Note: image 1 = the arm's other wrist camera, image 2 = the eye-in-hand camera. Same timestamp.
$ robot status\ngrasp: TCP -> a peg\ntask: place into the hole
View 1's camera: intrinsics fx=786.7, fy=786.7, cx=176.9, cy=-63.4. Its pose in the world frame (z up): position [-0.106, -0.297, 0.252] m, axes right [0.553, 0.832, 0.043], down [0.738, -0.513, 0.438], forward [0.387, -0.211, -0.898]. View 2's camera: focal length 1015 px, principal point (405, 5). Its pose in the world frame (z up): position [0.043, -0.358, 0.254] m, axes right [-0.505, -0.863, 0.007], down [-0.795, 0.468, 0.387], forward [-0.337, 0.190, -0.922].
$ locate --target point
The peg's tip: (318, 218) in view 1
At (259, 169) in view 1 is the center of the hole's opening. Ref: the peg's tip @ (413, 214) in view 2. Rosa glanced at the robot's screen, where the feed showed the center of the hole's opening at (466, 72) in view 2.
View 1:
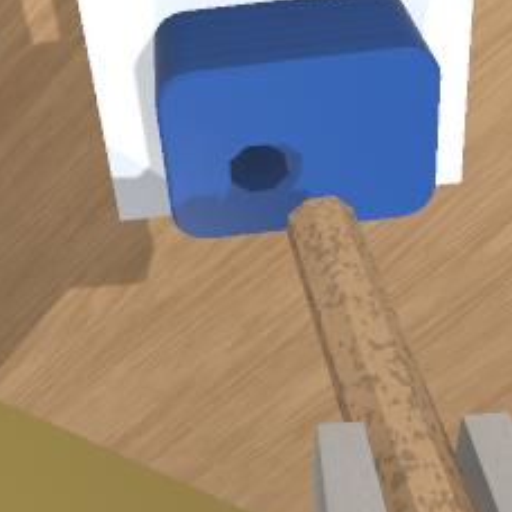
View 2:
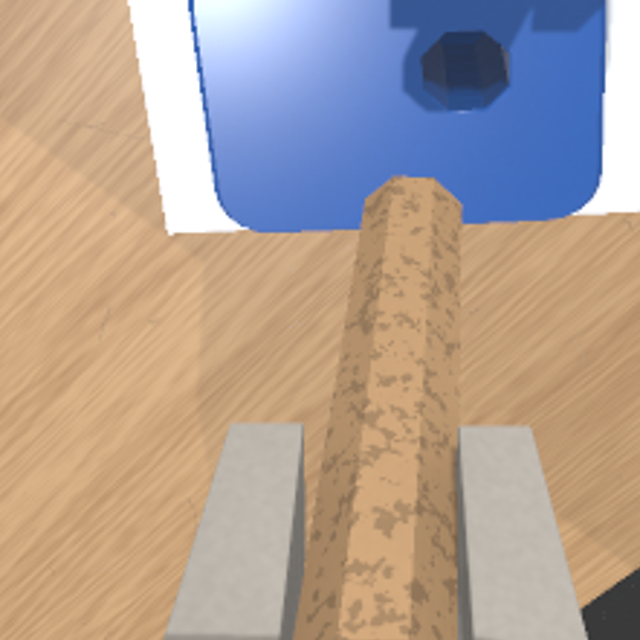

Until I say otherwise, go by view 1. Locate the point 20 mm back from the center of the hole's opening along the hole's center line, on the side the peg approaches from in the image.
(276, 256)
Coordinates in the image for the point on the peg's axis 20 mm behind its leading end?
(358, 329)
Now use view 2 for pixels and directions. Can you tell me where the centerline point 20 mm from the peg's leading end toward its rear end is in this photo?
(402, 343)
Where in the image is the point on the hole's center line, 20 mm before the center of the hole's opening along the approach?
(477, 157)
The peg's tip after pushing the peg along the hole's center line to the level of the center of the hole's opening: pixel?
(410, 123)
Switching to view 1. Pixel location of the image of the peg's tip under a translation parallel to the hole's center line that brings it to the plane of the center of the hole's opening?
(296, 135)
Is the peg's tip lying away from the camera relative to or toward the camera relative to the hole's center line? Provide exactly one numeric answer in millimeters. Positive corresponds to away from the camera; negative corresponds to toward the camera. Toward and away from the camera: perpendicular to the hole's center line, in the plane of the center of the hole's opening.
-5.9
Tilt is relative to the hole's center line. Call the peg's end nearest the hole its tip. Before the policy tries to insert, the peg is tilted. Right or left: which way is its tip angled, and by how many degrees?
Left, 3.7 degrees
